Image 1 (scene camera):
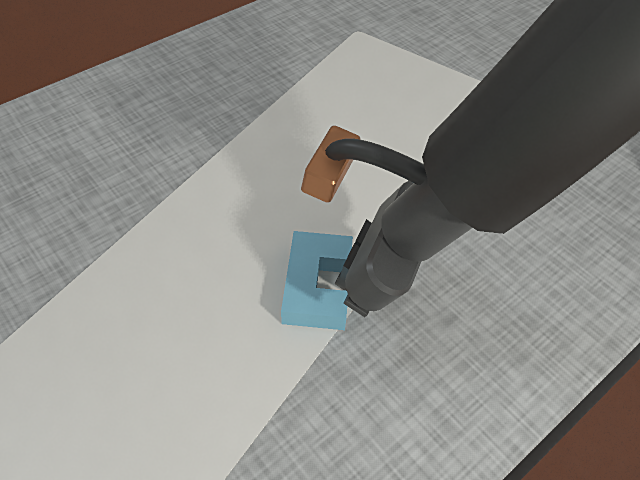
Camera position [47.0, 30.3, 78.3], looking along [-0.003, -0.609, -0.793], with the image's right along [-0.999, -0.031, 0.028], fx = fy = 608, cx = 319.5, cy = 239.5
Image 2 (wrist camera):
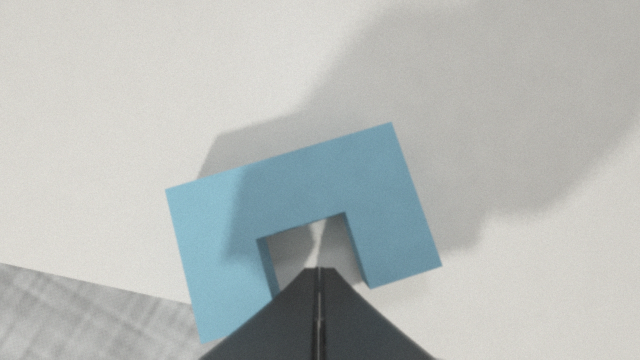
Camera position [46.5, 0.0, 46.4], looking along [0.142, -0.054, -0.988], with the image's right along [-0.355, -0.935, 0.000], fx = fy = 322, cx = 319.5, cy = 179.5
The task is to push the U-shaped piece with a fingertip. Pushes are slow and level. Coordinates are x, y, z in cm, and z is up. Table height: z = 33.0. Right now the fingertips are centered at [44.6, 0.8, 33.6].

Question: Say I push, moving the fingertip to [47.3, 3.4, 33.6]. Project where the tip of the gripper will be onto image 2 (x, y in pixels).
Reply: [232, 242]

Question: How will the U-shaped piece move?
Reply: It slides, and turns clockwise by about 30° (seen from above).
